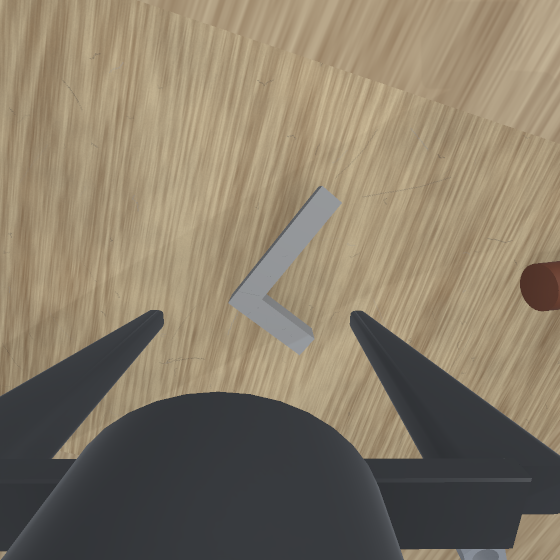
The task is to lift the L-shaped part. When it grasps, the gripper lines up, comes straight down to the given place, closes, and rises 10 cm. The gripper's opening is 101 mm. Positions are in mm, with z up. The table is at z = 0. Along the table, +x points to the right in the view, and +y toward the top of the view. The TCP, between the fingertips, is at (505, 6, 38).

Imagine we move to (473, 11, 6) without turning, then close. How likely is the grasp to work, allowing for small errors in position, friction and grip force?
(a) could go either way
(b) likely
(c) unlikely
b

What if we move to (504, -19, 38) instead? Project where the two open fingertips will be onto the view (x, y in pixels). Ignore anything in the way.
(165, 360) and (344, 360)

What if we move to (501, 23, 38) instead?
(153, 289) and (345, 290)
